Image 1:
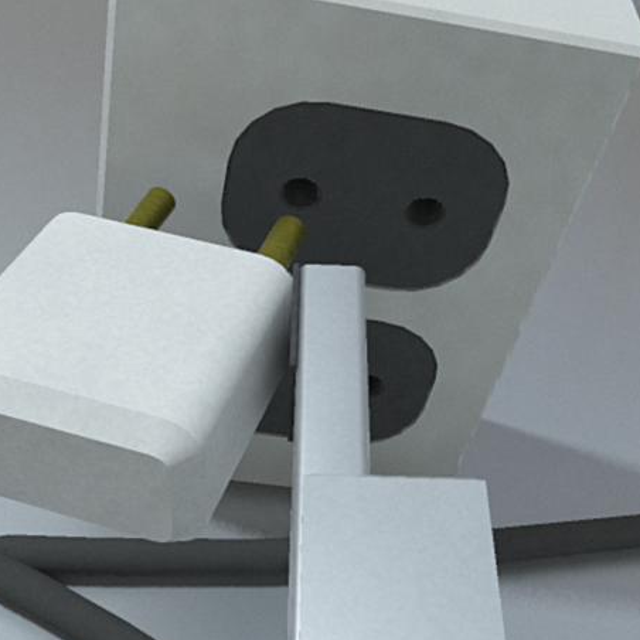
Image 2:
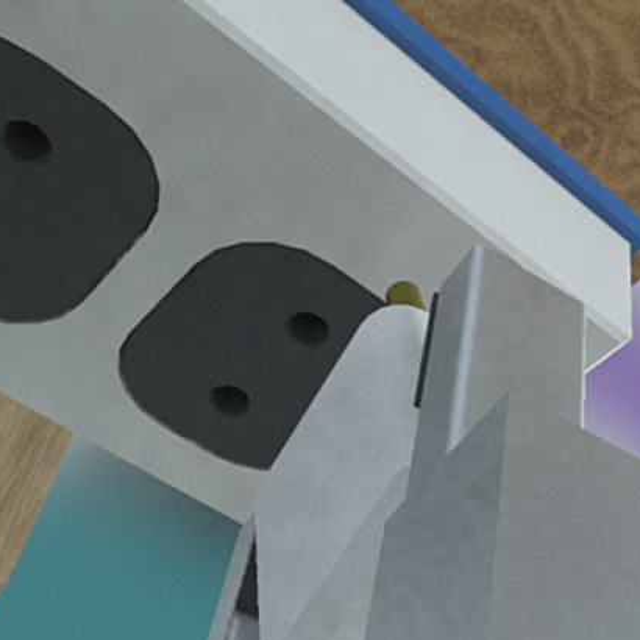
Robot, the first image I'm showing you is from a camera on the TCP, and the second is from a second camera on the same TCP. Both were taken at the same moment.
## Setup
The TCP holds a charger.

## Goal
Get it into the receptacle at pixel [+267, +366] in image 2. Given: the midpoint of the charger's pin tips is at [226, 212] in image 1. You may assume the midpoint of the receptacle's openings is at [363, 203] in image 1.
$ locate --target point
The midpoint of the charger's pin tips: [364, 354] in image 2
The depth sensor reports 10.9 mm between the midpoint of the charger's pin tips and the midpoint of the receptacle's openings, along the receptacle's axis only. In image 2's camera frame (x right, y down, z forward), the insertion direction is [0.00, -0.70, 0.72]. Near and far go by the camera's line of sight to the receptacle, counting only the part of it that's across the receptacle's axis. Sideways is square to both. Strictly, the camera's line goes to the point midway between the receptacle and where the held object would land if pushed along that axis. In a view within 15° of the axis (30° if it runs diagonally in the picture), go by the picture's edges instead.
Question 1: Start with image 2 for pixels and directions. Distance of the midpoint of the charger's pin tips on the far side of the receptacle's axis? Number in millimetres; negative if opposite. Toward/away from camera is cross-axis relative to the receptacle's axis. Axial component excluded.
-16.9

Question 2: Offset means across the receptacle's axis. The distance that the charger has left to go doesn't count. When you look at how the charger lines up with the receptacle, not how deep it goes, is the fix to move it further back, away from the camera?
Yes
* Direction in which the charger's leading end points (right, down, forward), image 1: [0.29, -0.57, 0.77]

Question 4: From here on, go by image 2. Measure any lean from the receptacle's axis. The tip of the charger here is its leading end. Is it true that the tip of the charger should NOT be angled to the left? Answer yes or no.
yes
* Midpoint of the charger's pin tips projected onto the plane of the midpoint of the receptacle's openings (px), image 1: [231, 164]

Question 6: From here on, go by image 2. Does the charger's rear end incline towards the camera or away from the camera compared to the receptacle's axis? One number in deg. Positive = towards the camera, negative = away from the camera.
14.8

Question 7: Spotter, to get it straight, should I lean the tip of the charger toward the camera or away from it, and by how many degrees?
Toward the camera, 14.8°
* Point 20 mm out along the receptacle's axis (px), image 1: [366, 297]

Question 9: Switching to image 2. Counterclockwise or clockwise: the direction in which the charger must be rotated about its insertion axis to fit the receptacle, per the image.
clockwise

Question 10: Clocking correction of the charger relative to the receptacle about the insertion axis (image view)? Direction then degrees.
CW 8.4 deg
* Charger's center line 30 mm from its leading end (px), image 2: [391, 493]
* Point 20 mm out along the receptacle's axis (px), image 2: [235, 470]
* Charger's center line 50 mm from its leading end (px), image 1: [49, 466]
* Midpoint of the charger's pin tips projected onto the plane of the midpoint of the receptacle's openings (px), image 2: [376, 300]

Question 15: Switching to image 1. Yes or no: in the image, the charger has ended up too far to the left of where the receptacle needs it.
Yes

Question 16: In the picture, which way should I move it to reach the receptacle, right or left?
right
